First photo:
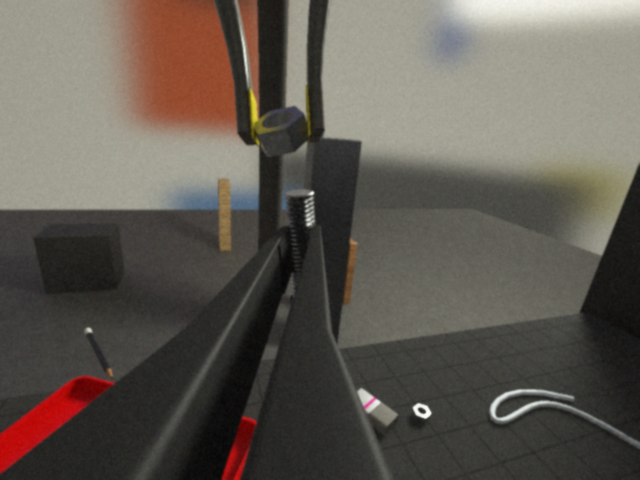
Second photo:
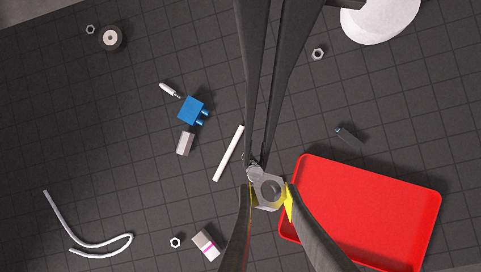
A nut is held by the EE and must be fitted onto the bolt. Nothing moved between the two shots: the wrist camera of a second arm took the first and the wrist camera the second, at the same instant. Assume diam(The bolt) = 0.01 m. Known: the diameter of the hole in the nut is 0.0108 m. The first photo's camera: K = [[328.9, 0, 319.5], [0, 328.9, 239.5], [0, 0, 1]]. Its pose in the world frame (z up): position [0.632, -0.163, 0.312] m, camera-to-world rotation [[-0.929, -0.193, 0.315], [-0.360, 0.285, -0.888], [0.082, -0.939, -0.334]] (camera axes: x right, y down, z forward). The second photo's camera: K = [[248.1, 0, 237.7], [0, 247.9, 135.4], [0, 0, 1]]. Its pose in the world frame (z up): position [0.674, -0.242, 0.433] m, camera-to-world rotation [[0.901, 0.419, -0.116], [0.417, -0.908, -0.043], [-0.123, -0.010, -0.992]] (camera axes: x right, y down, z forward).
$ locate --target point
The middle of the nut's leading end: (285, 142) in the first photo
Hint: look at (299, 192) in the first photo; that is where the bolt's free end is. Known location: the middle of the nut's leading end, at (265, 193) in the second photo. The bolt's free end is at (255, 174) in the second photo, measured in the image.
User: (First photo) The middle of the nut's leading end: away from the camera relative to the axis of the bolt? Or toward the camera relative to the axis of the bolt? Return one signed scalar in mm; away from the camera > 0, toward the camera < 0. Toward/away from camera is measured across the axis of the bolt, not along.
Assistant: 7.7
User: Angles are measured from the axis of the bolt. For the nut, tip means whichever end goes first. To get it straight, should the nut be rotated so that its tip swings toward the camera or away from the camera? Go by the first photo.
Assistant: Toward the camera
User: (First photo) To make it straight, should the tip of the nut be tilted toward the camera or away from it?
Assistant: The tip should be tilted 23° toward the camera.
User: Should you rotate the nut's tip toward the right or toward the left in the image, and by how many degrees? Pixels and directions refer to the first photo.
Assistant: Toward the left, 15°
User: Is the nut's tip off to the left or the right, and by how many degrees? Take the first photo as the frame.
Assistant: The right, 15°
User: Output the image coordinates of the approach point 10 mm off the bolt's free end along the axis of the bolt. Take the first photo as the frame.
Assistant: (297, 162)
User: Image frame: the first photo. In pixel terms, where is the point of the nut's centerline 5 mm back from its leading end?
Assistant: (280, 129)
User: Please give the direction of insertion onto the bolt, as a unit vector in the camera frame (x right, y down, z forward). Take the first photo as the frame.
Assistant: [0.04, 0.94, 0.34]
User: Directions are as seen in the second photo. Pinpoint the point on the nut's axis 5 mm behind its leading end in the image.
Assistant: (268, 192)
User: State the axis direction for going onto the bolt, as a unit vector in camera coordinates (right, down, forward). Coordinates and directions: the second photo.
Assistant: [0.00, 0.01, 1.00]
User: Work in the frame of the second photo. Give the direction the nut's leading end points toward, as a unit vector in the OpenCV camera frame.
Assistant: [-0.25, 0.39, 0.89]
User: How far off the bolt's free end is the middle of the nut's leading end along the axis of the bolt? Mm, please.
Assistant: 15.7 mm
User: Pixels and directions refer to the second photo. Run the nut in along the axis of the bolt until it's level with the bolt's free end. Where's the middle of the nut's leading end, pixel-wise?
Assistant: (262, 187)
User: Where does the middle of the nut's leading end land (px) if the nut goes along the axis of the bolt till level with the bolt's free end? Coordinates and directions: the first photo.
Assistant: (289, 188)
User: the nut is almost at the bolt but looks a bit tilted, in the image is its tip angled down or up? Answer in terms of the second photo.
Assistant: its tip is angled down.
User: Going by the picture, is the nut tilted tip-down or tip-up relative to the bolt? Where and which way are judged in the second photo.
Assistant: tip-down
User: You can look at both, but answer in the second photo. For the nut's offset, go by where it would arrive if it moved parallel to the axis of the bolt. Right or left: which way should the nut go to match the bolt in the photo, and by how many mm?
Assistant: Left, 3.5 mm
